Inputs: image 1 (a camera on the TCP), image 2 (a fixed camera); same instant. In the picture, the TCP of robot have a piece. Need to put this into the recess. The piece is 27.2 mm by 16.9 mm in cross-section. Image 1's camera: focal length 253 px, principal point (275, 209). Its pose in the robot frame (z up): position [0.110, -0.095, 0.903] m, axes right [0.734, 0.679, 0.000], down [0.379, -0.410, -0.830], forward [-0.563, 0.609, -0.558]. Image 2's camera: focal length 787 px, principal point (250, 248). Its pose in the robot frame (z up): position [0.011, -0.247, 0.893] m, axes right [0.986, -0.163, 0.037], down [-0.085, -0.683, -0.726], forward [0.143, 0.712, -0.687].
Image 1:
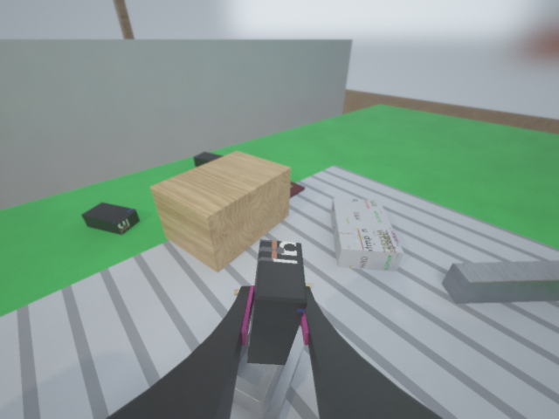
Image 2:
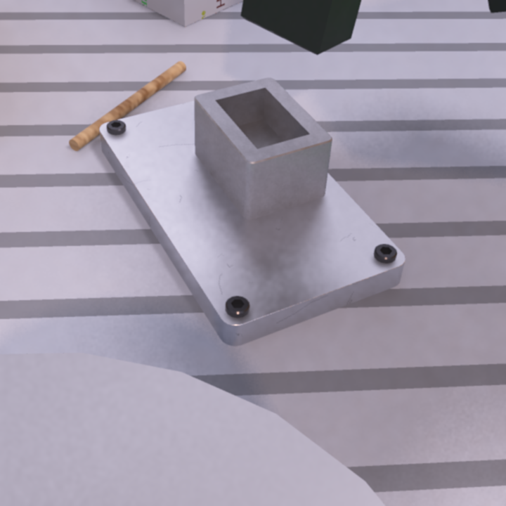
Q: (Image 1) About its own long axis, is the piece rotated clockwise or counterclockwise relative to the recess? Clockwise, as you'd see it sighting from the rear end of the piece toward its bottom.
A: counterclockwise
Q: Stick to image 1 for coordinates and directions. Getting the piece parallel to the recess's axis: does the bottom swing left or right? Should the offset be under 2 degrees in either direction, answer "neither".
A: right
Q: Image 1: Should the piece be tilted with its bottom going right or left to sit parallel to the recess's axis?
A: right
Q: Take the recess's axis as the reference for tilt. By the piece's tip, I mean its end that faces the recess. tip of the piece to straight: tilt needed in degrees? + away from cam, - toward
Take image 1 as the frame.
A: -5°
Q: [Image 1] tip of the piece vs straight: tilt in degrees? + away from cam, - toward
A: +5°
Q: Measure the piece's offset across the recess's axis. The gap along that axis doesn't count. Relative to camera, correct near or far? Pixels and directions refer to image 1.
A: Far
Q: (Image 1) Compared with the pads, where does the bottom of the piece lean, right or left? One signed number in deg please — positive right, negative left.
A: -7
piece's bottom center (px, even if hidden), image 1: (266, 334)
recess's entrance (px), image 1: (255, 353)
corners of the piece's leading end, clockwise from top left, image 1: (253, 308), (281, 310), (282, 363), (249, 361)
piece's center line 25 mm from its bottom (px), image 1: (273, 305)
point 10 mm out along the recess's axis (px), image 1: (254, 343)
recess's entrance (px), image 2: (261, 116)
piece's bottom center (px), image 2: (295, 30)
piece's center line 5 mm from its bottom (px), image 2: (298, 13)
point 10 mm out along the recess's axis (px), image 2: (263, 88)
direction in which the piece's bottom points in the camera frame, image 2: [-0.17, 0.75, 0.64]
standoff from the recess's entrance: 27.6 mm
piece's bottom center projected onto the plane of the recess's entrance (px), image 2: (288, 112)
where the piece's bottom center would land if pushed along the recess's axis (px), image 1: (267, 362)
